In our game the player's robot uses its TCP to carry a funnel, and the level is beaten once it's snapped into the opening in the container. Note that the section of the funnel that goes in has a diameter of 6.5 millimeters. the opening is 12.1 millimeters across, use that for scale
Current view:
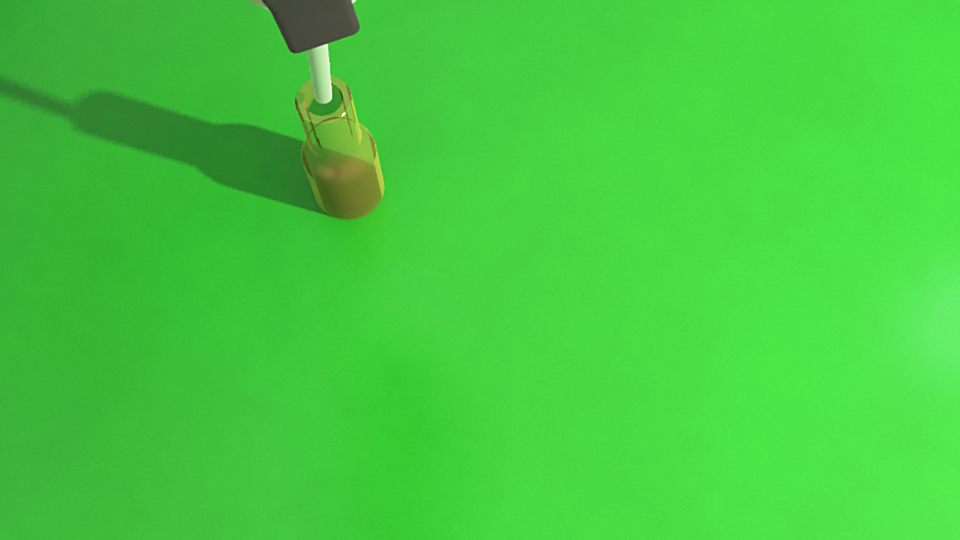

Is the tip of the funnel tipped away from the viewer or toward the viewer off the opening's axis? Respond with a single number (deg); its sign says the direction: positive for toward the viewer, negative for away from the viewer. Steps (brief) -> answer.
Tip at [323, 96]
10 mm back along its center line: [320, 74]
If it were straight, that would be at [317, 77]
The difference has a component of 2.2 px away from the viewer
At about 2.88 px/mm, that's 2.2 / 2.88 = 0.8 mm
Its tail end leans asin(0.8 / 10) = 5° that way, so its tip points toward the viewer
So: 5

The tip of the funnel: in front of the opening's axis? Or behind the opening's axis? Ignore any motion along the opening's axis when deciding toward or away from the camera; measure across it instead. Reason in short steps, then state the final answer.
Tip at [323, 96], opening at [323, 98]
Gap along the axis ≈ 5.7 mm
Pushed straight in, it lands at [326, 107]
Its miss has a component of 8.8 px toward the viewer
Scale that way ≈ 2.77 px/mm
Offset = 8.8 / 2.77 = 3.2 mm
So: In front

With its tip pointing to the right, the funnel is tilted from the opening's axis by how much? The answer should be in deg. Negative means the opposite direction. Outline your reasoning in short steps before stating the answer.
Tip at [323, 96]
10 mm back along its center line: [320, 74]
If it were straight, that would be at [317, 77]
The difference has a component of 3.4 px to the right
At about 3.46 px/mm, that's 3.4 / 3.46 = 1.0 mm
Its tail end leans asin(1.0 / 10) = 6° that way, so its tip points to the left
So: -6

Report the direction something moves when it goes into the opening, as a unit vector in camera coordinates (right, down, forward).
[0.01, 0.39, 0.92]

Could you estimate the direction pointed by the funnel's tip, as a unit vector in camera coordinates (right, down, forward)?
[-0.06, 0.48, 0.88]
